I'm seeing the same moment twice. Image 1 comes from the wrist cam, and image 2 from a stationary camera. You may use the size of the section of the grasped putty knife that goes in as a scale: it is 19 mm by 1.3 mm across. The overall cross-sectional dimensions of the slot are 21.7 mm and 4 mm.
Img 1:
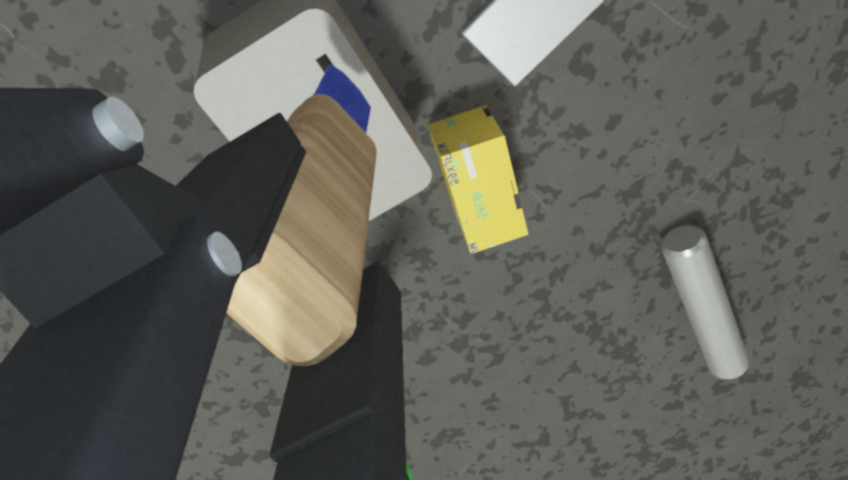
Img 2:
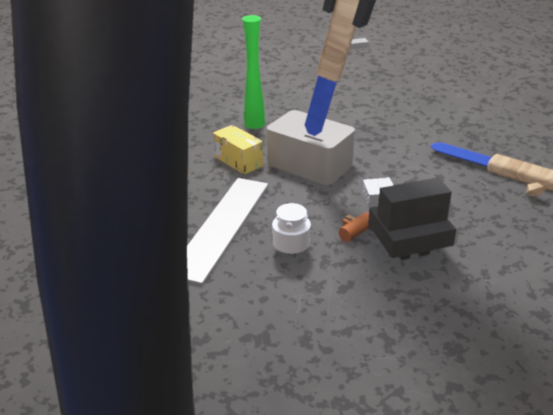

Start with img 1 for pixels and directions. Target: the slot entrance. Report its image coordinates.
x=338, y=82
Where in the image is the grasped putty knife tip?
x=351, y=82
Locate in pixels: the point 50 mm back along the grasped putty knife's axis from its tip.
x=339, y=119
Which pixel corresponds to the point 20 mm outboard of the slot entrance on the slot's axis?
x=343, y=106
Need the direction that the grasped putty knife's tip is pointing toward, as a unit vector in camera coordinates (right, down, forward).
[-0.02, -0.40, 0.92]
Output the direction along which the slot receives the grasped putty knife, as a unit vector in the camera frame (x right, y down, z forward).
[-0.17, -0.55, 0.82]
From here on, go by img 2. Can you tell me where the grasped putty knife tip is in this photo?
x=311, y=134
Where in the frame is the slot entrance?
x=313, y=138
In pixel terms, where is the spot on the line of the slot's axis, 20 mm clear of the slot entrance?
x=314, y=120
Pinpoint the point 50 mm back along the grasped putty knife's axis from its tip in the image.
x=323, y=92
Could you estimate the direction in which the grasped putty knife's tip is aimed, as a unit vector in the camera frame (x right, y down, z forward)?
[-0.21, 0.75, 0.62]
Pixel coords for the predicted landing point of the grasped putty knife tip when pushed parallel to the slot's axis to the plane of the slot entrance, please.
x=311, y=139
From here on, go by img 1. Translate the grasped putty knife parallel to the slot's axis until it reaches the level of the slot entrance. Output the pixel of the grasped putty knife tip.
x=349, y=75
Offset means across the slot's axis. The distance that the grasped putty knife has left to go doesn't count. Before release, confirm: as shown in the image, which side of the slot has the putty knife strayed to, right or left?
Right
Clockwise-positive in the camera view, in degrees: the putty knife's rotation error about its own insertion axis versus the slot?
-11°
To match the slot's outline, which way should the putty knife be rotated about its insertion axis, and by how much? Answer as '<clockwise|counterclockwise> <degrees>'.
clockwise 11
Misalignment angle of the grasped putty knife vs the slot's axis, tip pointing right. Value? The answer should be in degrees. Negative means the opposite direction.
7
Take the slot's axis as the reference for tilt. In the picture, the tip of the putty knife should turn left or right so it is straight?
left
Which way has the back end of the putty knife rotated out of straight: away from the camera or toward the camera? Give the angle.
Toward the camera, 12°
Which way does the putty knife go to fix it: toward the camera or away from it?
Away from the camera, 2 mm.
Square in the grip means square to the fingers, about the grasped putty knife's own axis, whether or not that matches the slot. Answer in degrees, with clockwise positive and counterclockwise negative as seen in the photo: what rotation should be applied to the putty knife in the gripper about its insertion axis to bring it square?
+11°
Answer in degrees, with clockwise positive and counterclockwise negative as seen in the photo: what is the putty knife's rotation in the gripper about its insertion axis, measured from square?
-11°
